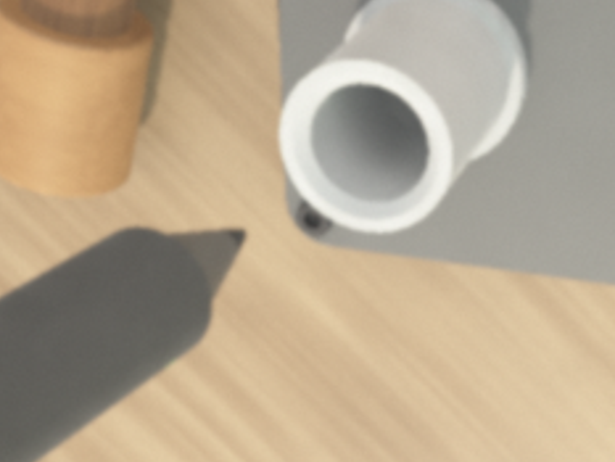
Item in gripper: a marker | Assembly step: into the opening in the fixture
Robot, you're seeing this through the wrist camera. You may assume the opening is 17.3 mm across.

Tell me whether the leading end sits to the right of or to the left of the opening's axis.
Left
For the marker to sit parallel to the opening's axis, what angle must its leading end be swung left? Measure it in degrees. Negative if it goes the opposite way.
6
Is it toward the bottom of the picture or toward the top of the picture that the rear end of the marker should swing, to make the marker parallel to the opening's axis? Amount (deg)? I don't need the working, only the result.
Down, 4°
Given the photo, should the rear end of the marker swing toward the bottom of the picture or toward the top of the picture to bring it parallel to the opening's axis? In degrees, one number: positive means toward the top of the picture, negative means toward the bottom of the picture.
-4
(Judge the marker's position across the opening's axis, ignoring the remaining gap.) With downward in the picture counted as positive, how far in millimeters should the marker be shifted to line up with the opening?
-2.8 mm
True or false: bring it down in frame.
False
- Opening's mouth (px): (365, 148)
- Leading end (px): (241, 234)
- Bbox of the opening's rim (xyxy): [305, 86, 425, 207]
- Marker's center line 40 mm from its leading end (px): (59, 351)
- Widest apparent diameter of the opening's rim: 129 px
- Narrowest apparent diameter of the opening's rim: 111 px
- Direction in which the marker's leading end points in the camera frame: [0.31, -0.41, 0.85]
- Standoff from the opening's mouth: 25.5 mm
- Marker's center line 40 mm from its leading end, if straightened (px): (99, 379)
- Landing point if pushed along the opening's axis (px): (310, 163)
